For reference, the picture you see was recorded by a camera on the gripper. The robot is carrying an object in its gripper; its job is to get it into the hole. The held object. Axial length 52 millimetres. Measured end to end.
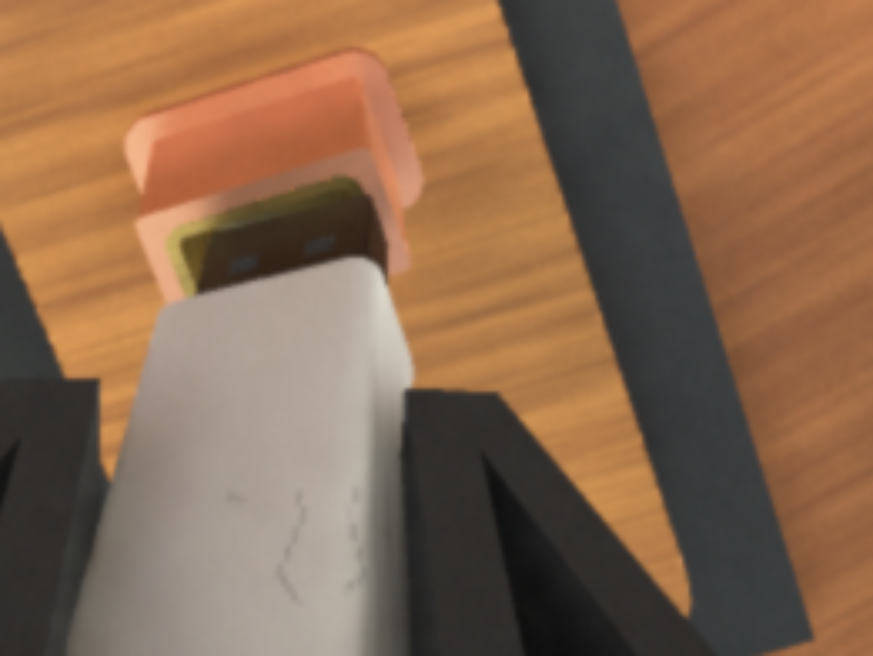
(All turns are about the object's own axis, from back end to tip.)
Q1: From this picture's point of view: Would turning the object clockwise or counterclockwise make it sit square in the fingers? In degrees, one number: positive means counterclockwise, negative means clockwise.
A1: -20
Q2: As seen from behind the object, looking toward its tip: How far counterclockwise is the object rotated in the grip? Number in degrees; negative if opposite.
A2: 20
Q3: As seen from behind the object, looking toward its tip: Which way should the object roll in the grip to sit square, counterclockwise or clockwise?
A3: clockwise
